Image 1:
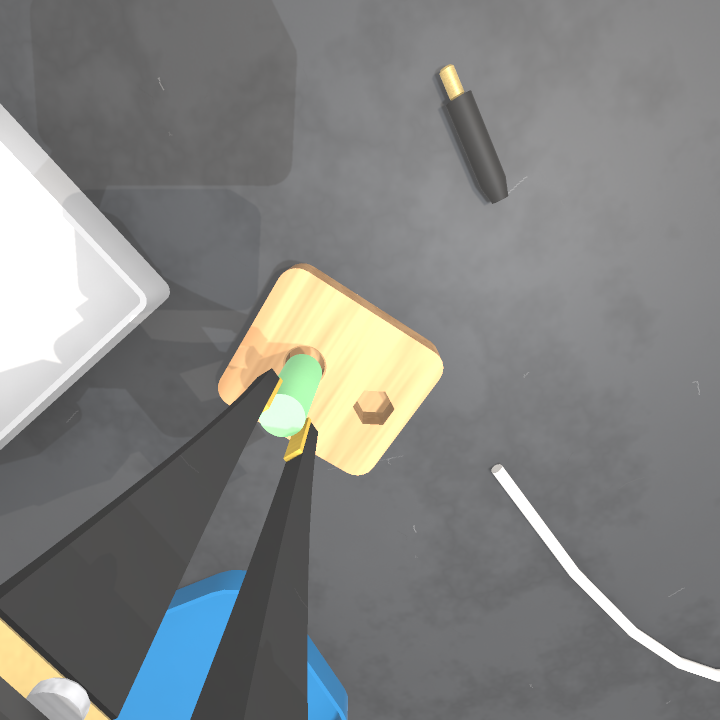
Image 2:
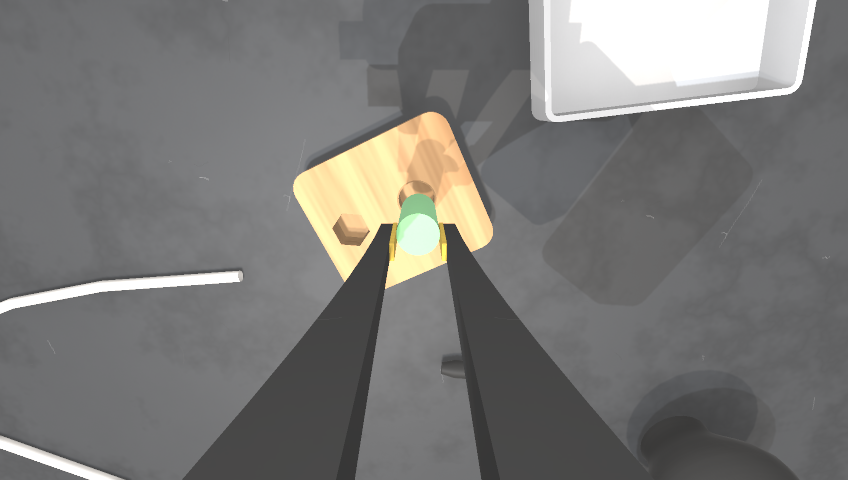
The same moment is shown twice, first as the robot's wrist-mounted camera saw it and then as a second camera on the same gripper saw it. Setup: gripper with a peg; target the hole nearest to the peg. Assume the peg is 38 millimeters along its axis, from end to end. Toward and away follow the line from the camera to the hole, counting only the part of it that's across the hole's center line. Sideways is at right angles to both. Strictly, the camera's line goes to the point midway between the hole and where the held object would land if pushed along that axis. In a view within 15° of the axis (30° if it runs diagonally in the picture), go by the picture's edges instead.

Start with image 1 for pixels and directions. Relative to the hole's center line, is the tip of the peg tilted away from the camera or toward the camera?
toward
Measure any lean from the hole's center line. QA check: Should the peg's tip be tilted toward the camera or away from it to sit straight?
The tip should be tilted 2° away from the camera.
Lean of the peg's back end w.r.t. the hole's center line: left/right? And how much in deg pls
left, 1°
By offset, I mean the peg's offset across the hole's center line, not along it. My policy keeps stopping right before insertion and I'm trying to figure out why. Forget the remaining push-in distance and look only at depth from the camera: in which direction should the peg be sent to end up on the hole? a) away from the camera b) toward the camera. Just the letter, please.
a
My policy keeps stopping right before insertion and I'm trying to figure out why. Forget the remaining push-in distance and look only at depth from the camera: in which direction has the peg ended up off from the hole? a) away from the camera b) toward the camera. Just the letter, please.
b
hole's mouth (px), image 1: [304, 366]
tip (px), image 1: [303, 372]
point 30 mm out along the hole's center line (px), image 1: [292, 394]
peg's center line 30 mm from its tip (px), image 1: [286, 405]
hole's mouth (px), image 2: [416, 199]
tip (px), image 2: [418, 210]
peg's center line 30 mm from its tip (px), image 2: [418, 229]
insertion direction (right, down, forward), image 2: [0.00, -0.32, 0.95]
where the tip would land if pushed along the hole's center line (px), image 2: [418, 204]
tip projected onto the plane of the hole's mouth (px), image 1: [307, 362]
